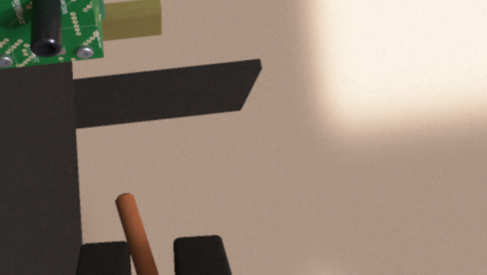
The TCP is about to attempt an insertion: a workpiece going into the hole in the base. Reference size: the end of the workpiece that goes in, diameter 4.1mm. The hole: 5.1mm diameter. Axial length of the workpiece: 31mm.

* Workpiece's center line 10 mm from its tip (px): [137, 241]
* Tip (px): [123, 196]
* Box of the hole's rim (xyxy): [36, 43, 55, 55]
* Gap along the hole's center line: 0.0427 m
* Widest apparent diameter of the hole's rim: 20 px
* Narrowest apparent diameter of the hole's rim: 11 px
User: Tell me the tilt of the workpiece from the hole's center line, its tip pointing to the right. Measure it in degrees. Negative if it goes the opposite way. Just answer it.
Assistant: -12
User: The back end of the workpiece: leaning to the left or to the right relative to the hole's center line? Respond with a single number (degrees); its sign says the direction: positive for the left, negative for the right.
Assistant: -12
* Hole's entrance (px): [45, 49]
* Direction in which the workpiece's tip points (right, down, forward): [-0.32, -0.76, 0.57]
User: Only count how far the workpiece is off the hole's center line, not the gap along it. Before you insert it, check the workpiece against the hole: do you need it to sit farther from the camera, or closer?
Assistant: Farther
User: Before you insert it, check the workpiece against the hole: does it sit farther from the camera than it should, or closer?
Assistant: Closer
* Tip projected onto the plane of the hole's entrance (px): [112, 34]
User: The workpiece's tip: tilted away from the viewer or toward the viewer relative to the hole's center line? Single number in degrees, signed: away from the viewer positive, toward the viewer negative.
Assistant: 4
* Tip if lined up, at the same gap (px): [43, 210]
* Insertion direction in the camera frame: [-0.10, -0.82, 0.56]
